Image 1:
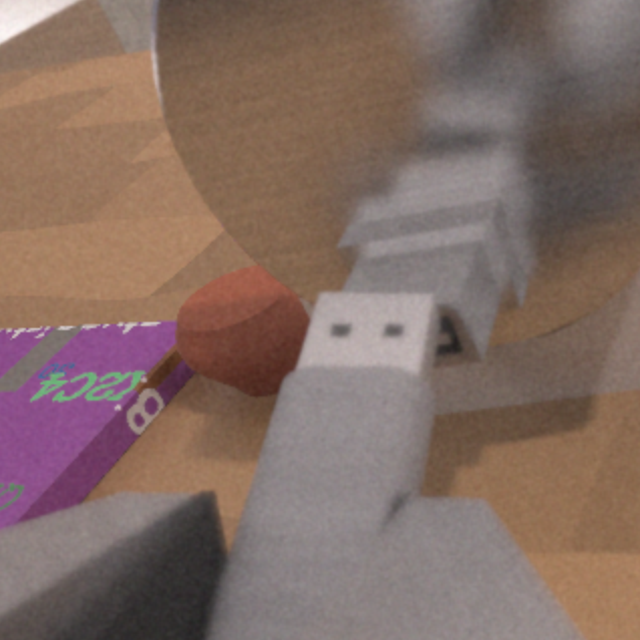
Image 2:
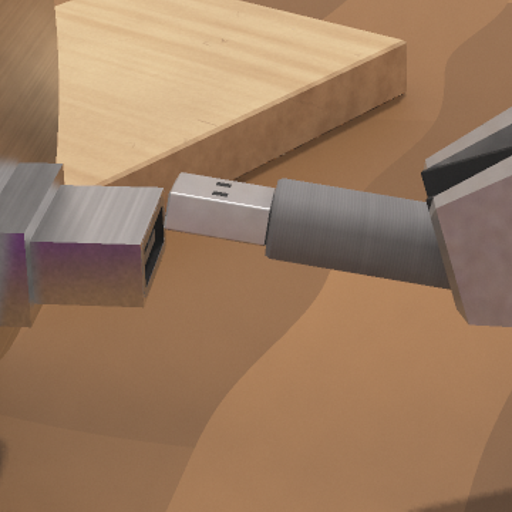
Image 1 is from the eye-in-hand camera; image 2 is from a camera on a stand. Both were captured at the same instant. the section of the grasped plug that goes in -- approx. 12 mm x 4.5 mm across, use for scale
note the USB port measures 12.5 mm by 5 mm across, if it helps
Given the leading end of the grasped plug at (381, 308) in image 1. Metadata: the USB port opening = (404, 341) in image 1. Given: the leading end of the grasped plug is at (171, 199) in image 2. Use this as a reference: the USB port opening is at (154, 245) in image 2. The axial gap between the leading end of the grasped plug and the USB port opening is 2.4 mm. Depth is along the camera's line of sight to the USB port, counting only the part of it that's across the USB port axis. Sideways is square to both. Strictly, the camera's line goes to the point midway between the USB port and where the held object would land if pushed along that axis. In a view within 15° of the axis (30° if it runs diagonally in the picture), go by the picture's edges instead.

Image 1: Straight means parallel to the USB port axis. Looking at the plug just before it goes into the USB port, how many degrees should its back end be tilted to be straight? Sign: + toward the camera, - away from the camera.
+6°

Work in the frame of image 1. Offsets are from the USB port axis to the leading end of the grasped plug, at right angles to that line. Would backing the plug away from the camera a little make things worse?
No

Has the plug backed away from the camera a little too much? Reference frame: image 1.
No

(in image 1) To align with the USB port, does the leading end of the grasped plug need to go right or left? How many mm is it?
4 mm right

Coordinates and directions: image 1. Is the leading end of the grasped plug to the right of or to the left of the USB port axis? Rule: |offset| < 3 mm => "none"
Left

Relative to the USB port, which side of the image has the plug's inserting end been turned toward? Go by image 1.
Left

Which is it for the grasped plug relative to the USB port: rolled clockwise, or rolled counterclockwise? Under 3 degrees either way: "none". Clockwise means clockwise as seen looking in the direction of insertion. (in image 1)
Clockwise
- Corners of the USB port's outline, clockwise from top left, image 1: (344, 330), (450, 314), (464, 352), (361, 366)
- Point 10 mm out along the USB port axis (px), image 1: (381, 397)
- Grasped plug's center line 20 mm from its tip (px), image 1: (345, 457)
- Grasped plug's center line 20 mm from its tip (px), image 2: (338, 228)
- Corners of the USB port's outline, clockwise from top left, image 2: (162, 204), (164, 241), (145, 289), (143, 250)
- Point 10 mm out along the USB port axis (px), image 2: (236, 248)
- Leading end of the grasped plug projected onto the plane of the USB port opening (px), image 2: (152, 199)
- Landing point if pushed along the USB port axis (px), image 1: (386, 295)
